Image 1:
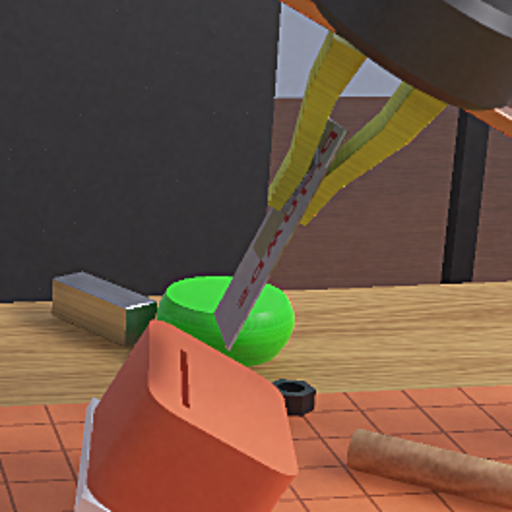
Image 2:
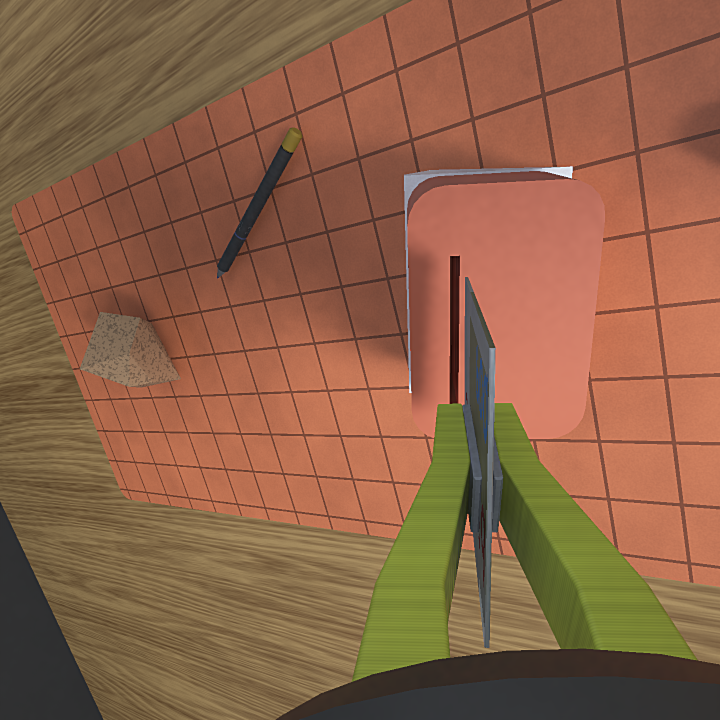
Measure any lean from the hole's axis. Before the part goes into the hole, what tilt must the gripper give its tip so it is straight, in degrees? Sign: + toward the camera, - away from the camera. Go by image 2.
+7°

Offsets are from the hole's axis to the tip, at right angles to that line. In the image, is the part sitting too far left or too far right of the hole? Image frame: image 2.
Right

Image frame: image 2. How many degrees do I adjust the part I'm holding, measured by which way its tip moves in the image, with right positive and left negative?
-2°

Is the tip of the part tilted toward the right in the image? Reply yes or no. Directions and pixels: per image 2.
yes

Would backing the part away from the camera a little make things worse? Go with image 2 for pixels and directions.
Yes

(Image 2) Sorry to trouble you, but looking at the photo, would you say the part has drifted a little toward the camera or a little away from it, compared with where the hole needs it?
away

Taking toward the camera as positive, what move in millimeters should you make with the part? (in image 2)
1.4 mm
